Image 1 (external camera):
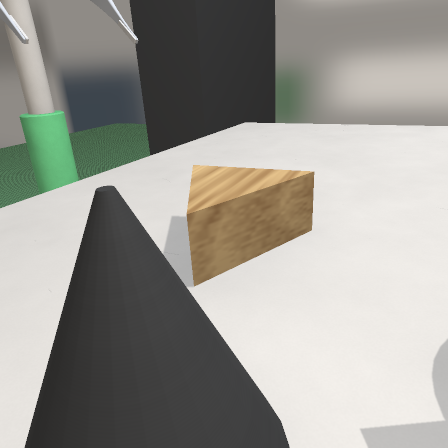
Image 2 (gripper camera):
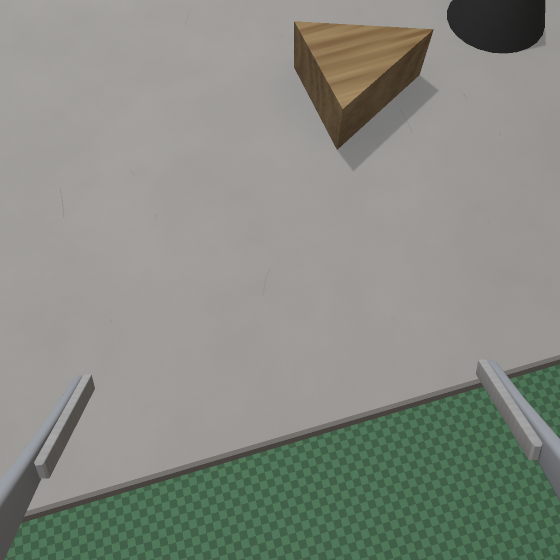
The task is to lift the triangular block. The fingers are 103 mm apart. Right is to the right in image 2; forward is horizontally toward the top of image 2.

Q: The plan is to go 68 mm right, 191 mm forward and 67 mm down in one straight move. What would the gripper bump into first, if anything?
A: Nothing
